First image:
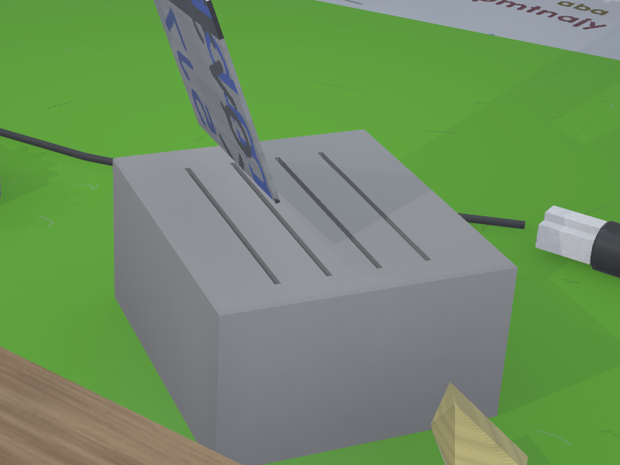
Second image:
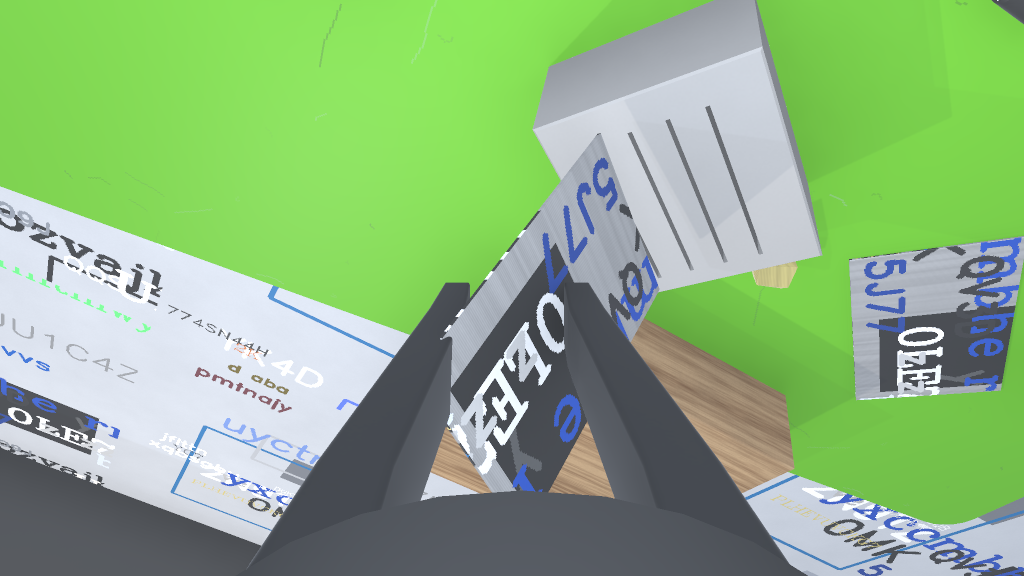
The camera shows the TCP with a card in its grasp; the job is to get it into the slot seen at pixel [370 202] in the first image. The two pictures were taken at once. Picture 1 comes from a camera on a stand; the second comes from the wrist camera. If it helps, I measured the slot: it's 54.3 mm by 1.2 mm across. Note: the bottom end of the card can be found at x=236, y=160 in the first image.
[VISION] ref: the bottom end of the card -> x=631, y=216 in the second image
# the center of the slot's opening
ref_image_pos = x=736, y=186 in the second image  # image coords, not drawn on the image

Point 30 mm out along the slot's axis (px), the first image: x=380, y=68
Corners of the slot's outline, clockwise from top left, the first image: x=319, y=154, x=324, y=153, x=429, y=257, x=423, y=258
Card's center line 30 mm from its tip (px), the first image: x=188, y=26
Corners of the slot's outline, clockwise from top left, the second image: x=706, y=110, x=711, y=108, x=762, y=251, x=758, y=252
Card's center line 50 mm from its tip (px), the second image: x=550, y=342
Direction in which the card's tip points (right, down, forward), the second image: [0.48, -0.66, 0.57]
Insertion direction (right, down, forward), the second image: [0.16, -0.72, 0.68]
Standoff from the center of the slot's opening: 9.9 mm
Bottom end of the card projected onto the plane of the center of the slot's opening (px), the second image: x=632, y=194
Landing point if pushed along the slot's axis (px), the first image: x=234, y=204

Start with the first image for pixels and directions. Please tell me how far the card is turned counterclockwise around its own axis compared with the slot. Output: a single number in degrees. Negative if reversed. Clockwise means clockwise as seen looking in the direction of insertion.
-2

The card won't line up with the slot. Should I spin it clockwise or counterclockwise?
Spin it 2° counterclockwise.

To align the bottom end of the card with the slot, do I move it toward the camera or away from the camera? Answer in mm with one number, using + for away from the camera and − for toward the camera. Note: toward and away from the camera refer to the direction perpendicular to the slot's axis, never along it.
4.6

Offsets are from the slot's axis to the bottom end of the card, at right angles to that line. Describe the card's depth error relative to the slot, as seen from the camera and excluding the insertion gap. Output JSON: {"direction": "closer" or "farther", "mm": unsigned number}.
{"direction": "closer", "mm": 4.6}

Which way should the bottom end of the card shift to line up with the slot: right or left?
Right

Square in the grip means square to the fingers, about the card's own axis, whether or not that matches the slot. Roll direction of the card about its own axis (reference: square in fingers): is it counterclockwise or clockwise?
Counterclockwise

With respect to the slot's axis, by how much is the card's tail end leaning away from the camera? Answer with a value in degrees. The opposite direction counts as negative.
-1
